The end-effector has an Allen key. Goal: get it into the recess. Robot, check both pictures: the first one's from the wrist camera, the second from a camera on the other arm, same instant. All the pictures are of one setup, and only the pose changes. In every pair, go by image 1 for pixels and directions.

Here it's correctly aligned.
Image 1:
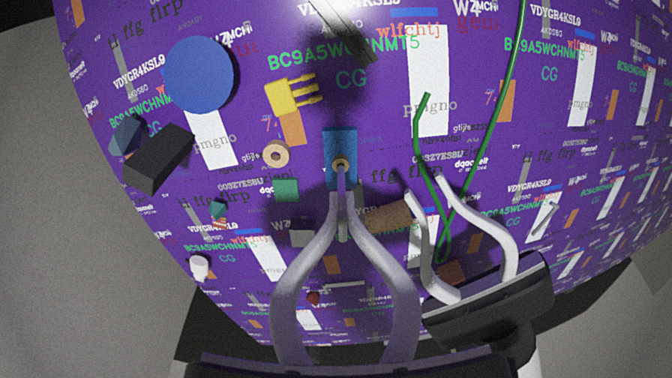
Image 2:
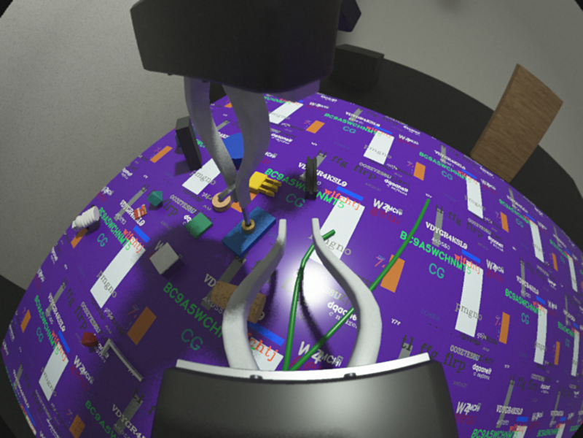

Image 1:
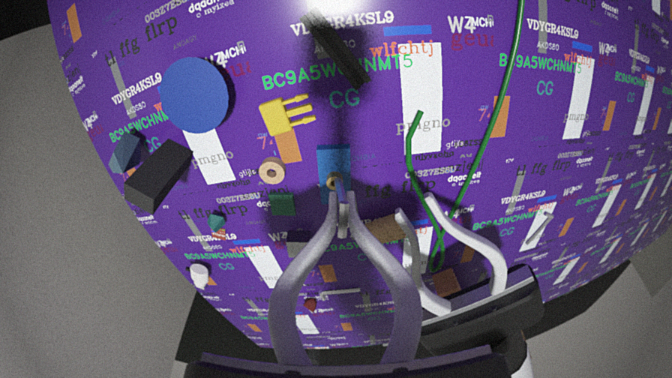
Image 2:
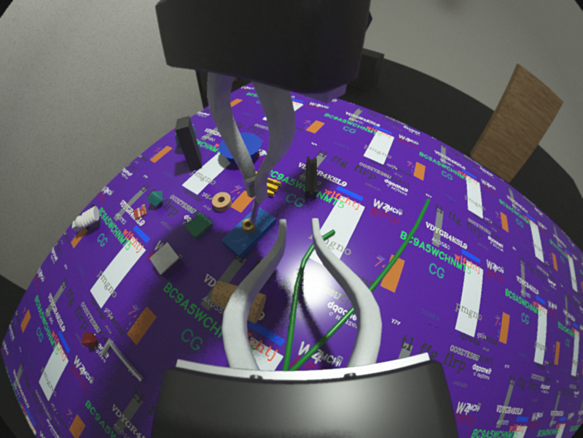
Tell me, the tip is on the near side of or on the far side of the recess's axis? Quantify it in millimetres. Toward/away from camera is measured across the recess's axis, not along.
near side, 3.8 mm
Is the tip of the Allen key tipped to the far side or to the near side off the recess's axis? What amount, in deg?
far side, 18°
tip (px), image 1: [337, 180]

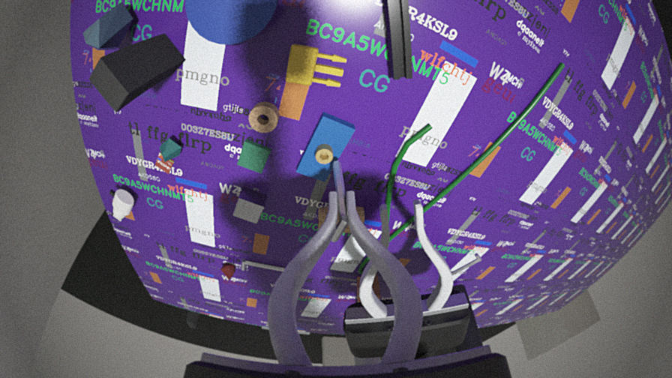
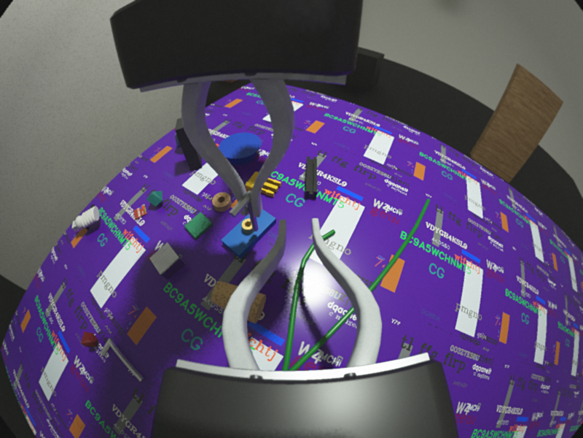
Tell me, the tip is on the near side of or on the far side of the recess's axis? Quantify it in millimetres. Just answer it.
far side, 4.8 mm
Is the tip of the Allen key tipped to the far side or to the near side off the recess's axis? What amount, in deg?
near side, 5°
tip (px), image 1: [336, 163]

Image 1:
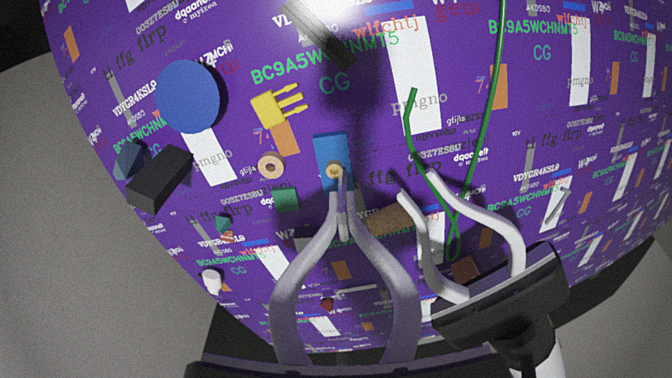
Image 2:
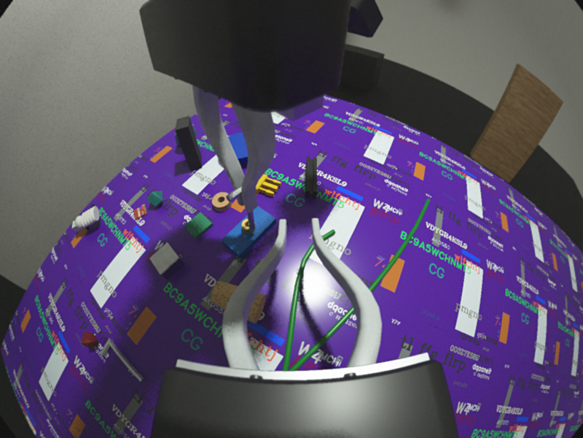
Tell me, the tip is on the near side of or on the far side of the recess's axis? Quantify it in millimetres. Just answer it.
far side, 0.2 mm
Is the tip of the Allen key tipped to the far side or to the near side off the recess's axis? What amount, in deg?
far side, 5°
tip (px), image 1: [342, 172]
